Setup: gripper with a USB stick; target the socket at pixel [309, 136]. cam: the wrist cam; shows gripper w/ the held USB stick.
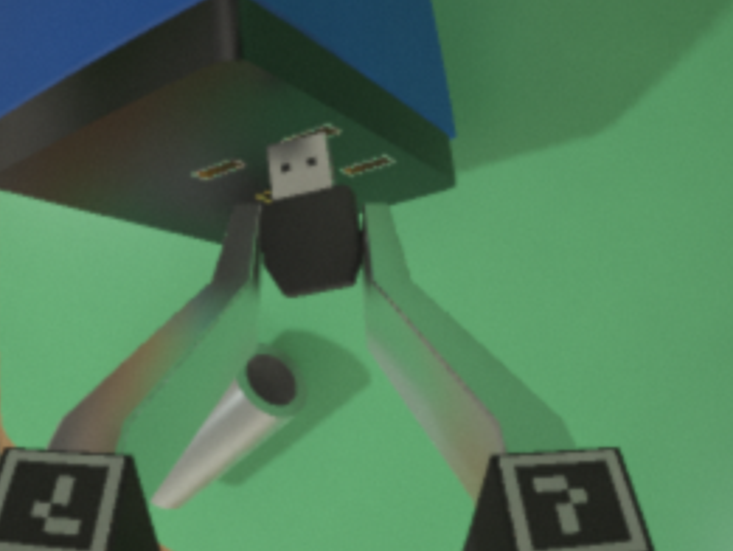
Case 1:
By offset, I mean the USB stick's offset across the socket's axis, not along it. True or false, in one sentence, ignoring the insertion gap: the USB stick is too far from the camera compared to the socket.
False, it is not too far from the camera.
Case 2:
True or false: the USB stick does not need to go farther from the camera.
False
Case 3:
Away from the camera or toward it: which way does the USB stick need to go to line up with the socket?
away
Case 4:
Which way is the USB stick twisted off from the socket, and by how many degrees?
Clockwise, 19°
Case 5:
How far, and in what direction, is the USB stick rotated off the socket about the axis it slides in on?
19 degrees clockwise
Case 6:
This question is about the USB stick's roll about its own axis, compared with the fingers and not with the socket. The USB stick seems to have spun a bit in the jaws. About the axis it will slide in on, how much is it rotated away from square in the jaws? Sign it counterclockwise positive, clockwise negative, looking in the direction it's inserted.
15°
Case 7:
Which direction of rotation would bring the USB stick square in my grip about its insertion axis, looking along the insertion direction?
Clockwise
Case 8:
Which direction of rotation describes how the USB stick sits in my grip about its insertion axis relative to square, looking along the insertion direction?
Counterclockwise
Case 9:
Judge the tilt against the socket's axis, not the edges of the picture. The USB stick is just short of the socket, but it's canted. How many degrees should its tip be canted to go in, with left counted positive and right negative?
-2°
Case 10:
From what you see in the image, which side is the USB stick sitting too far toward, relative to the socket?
The left
